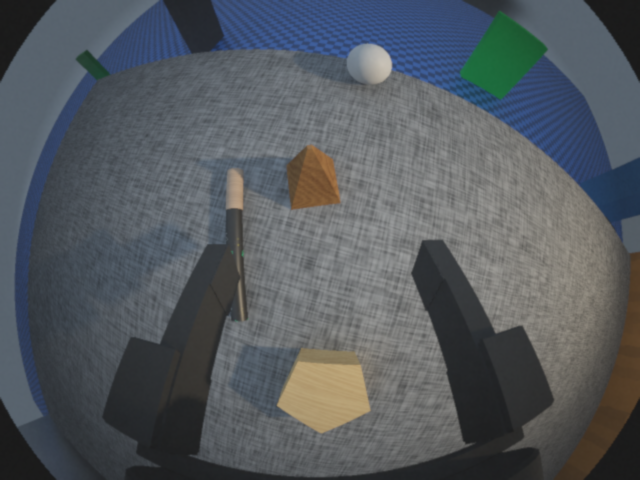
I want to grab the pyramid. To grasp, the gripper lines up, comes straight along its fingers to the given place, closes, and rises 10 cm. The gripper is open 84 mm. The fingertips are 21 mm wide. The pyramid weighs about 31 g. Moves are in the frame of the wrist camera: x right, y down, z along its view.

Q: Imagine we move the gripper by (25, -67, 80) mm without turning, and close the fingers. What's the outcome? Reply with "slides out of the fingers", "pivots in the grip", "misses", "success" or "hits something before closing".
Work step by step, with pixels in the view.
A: Open fingertips: (302, 171) and (401, 172)
Their height above the table: 29 mm
Way in: a finger hits the pyramid at (301, 173).
Answer: hits something before closing

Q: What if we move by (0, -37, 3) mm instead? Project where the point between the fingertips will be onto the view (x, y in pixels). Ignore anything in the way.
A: (326, 179)

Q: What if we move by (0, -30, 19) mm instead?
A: (325, 199)

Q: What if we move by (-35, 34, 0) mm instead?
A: (253, 329)

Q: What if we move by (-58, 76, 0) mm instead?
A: (222, 389)

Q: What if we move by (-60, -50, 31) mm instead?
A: (230, 175)

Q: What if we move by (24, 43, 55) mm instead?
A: (357, 312)

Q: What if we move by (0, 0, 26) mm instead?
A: (325, 256)
